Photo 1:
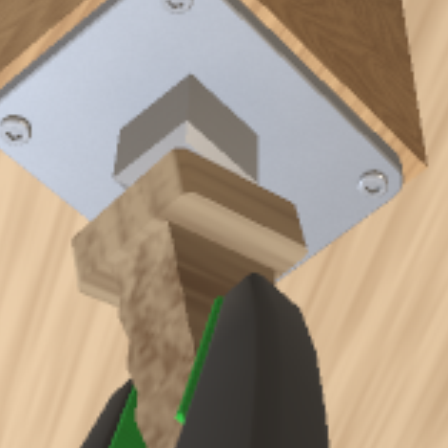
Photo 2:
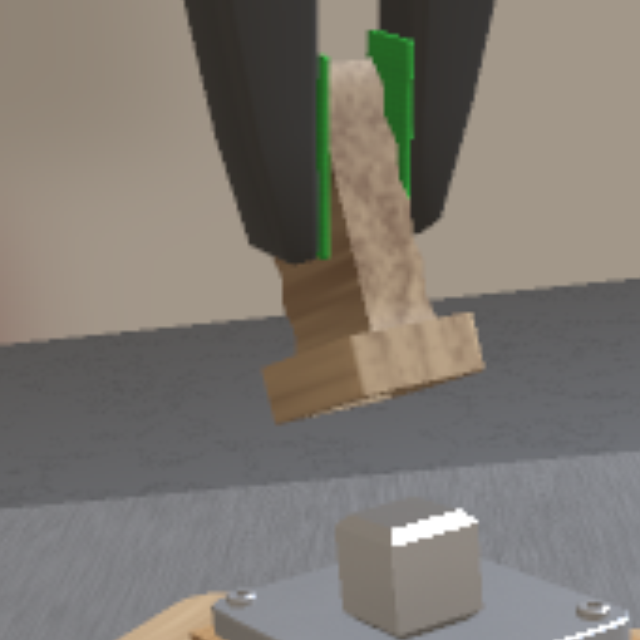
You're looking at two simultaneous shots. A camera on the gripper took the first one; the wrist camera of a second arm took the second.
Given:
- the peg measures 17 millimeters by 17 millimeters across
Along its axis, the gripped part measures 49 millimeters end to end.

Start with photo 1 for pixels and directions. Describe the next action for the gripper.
Swing the gripped part's back end 12° left and 12° towards the camera, pivoting on its leading end. Turn it 5° clockwise, as seen from its back end. Move the gripped part 8.1 mm away from the camera. Then guide it straight on.

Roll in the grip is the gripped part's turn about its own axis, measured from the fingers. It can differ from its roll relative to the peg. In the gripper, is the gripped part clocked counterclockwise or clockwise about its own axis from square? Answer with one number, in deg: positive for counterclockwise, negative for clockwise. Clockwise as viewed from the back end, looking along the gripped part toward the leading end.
1
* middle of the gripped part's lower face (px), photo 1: [185, 223]
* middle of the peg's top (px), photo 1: [185, 188]
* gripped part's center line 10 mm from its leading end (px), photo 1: [195, 273]
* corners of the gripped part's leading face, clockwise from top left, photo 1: [65, 242], [177, 142], [300, 205], [192, 295]
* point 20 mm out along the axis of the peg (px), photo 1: [179, 261]
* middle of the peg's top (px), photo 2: [404, 512]
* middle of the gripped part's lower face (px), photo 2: [378, 398]
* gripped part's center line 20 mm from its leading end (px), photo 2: [348, 271]
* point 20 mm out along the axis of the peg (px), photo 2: [394, 392]
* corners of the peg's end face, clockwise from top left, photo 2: [349, 514], [414, 495], [459, 510], [393, 529]
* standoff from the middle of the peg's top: 21.1 mm
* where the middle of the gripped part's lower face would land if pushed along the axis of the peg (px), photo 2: [389, 527]
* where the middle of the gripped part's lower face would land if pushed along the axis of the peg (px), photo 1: [191, 147]
